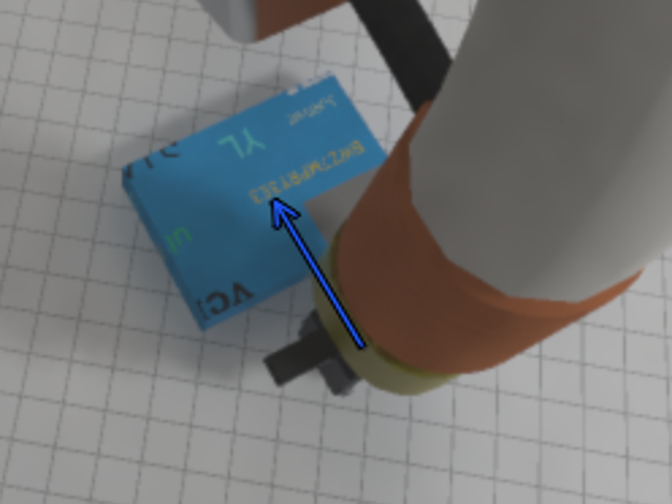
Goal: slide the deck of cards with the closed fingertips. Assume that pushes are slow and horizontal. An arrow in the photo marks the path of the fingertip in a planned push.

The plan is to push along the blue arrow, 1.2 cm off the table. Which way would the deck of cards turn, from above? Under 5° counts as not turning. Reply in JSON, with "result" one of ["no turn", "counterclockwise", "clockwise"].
{"result": "no turn"}
